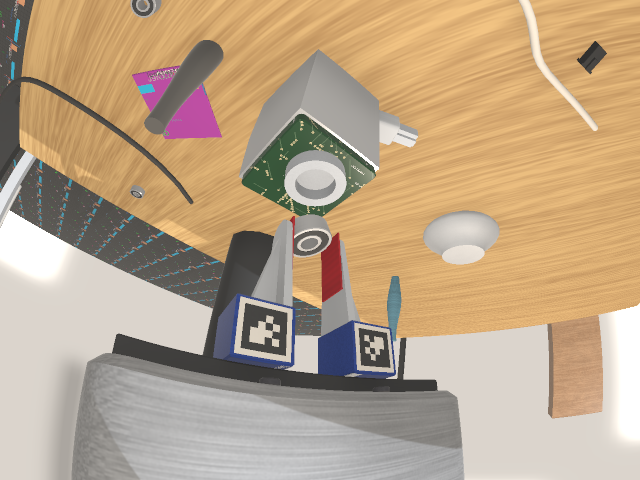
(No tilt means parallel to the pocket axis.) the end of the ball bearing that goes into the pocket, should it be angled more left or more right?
right
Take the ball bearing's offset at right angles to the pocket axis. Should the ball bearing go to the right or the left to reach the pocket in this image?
The right
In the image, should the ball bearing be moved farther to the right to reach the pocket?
Yes
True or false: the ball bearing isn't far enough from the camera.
True
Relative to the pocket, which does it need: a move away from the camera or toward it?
away
